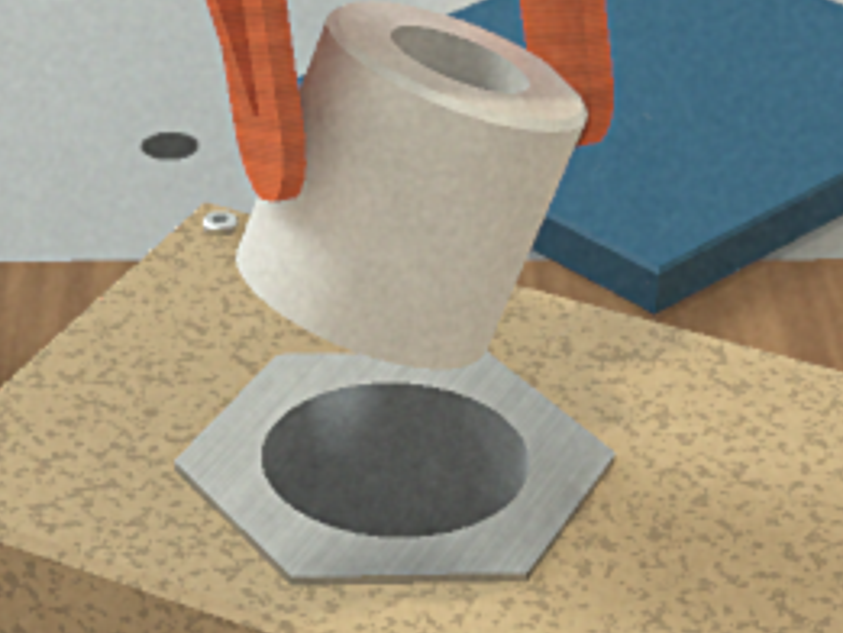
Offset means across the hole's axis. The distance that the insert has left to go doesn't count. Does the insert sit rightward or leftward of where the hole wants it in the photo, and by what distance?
Leftward, 3.5 mm

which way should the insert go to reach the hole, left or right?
right

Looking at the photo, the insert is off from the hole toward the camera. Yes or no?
Yes

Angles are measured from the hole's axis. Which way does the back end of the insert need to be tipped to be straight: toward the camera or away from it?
The back end needs to be tipped toward the camera.

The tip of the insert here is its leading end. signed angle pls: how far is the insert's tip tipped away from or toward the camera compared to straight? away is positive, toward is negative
-9°

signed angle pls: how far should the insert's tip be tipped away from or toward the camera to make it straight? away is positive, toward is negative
+9°

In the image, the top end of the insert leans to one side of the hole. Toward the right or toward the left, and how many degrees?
Toward the right, 19°

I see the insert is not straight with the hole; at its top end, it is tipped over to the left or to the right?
It is tipped to the right.
